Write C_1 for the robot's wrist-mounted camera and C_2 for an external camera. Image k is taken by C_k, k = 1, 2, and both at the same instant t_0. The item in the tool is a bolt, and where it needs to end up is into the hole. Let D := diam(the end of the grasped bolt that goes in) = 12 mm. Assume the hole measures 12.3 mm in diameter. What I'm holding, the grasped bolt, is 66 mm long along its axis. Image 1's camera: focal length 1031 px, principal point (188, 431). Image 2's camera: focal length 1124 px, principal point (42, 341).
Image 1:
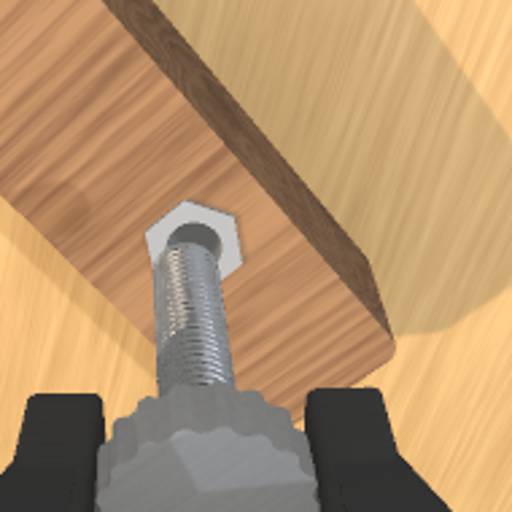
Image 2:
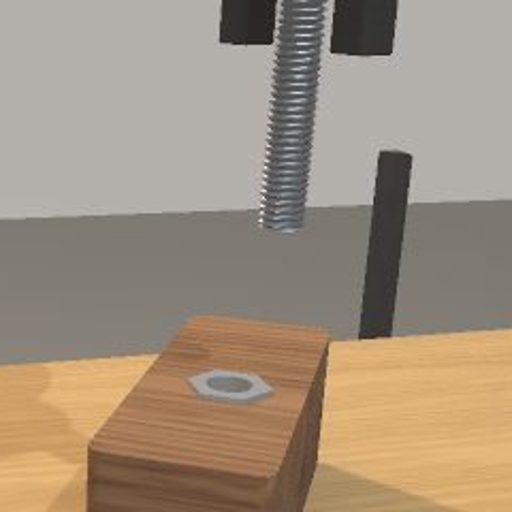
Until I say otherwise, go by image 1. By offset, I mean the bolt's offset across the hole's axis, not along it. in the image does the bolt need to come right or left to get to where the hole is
right
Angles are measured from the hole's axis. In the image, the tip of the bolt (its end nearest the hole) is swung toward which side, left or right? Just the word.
left
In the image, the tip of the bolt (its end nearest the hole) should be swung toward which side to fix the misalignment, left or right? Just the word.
right
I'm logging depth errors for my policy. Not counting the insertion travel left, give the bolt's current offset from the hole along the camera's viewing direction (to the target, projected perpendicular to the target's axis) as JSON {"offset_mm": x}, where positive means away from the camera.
{"offset_mm": -14.4}
